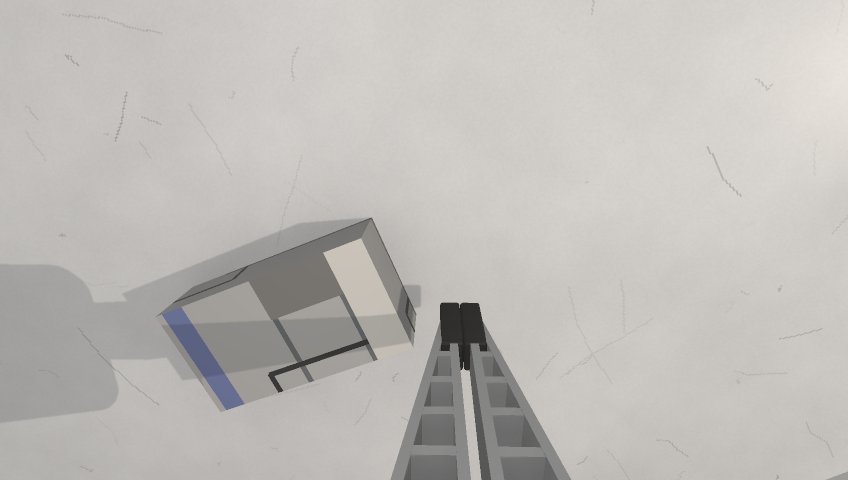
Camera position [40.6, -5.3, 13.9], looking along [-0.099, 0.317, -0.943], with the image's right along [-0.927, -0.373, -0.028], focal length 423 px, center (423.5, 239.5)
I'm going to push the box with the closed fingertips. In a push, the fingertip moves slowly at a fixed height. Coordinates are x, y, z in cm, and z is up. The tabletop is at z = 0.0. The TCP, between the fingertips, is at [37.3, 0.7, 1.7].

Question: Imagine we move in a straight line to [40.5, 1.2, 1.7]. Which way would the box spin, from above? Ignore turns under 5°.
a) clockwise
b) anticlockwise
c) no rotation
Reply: b
